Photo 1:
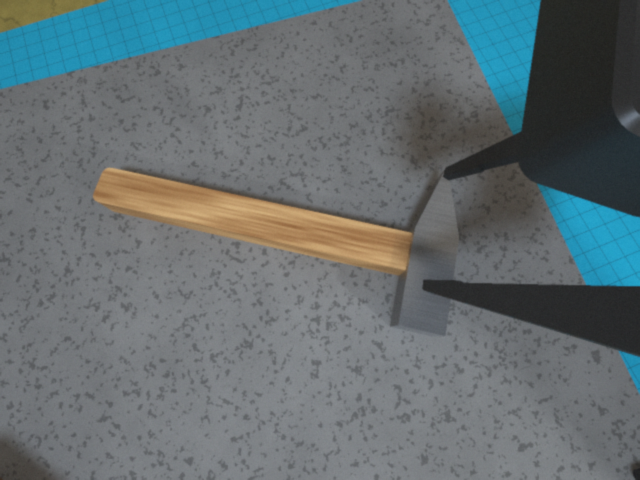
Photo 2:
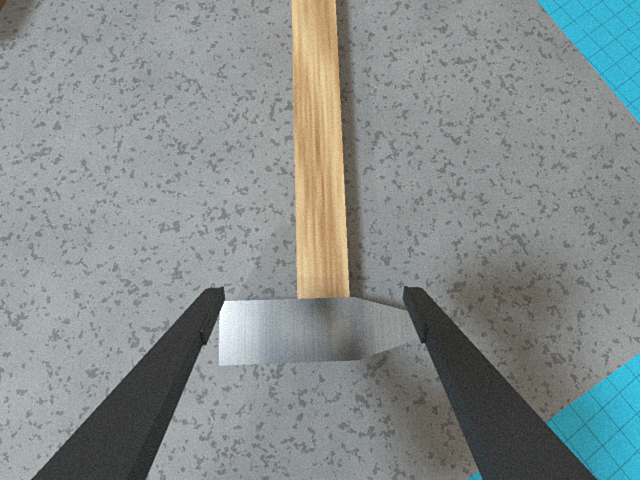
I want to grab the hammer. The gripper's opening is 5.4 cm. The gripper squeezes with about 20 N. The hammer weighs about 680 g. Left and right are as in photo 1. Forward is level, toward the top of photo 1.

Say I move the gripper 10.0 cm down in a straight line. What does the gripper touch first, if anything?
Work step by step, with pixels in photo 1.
Path of the gripper's tip: (436, 228) to (396, 266)
Height above the table: 9.0 cm to -1.0 cm
After 6.1 cm, a finger hits the hammer at (403, 296).
Answer: The hammer
